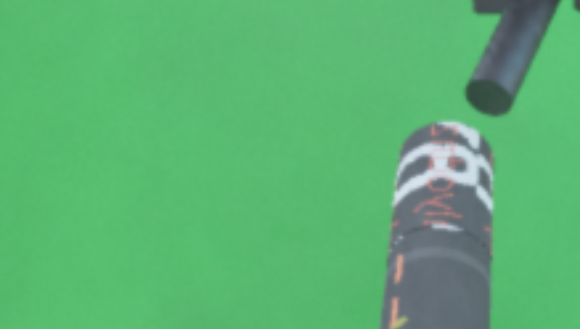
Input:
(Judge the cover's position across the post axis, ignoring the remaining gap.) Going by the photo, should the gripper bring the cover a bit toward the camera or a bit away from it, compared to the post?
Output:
A bit away from the camera, 2.5 mm.

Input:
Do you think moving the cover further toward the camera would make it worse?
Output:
Yes

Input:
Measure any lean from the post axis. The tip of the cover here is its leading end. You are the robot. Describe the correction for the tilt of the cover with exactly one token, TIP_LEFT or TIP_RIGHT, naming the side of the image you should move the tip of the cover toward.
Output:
TIP_RIGHT

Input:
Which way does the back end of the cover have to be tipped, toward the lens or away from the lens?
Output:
Away from the lens

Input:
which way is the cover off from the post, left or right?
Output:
left

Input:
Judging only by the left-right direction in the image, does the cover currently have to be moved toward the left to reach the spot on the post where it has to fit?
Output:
No

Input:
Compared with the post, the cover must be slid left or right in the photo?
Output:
Right
